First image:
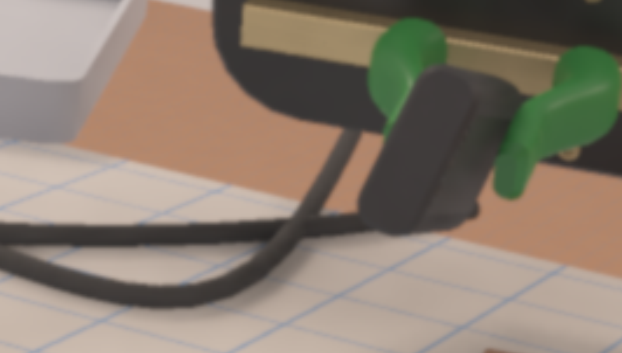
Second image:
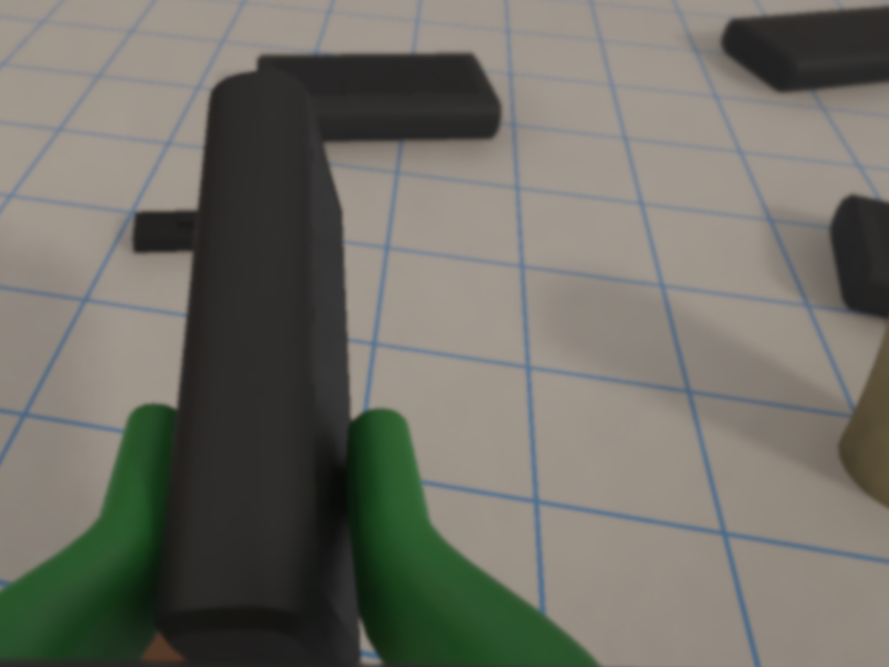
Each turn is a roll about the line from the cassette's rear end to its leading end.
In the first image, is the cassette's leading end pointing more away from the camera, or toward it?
toward
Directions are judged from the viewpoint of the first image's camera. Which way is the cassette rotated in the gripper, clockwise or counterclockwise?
clockwise
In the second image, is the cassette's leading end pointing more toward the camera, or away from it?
away
